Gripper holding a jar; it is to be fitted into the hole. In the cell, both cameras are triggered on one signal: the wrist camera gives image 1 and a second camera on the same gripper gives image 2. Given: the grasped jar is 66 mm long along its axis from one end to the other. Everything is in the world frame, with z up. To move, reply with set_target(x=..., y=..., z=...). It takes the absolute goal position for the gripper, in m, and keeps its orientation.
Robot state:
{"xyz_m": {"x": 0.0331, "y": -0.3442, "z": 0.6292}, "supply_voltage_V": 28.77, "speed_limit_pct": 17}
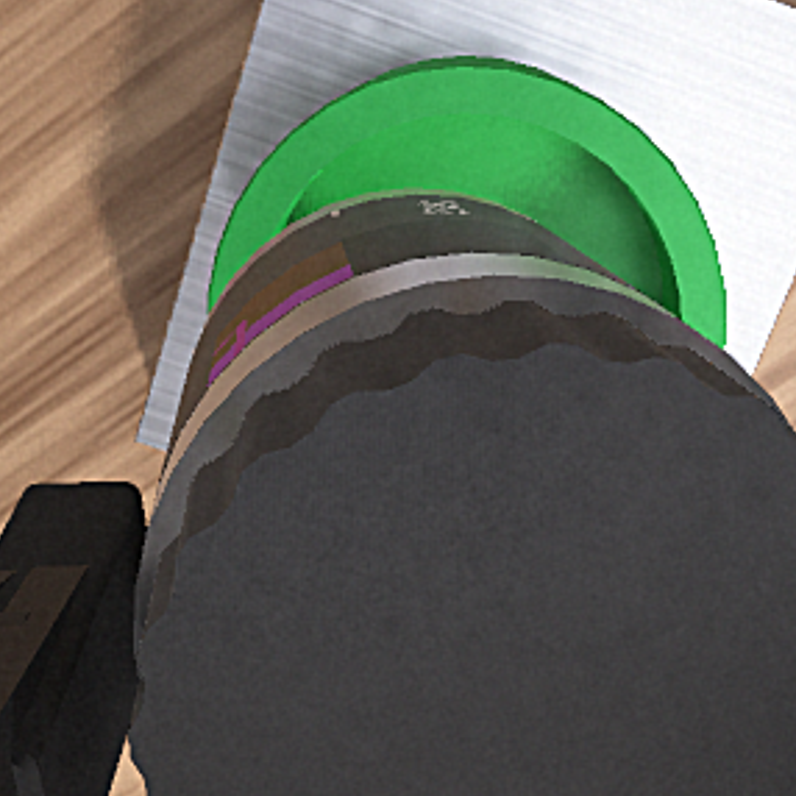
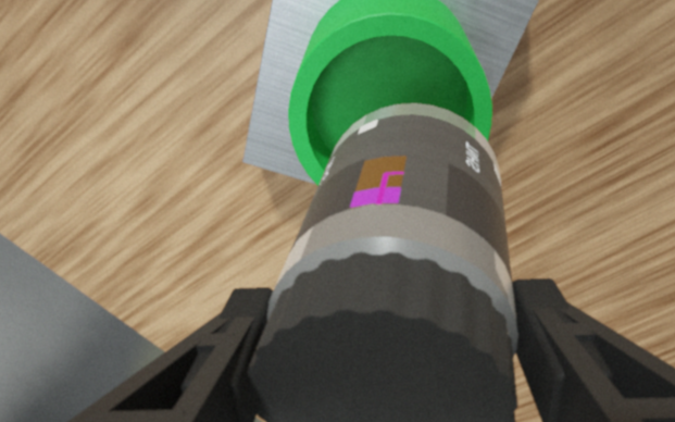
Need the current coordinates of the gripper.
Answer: {"x": 0.0331, "y": -0.3442, "z": 0.6292}
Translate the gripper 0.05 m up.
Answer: set_target(x=0.0331, y=-0.3442, z=0.6792)
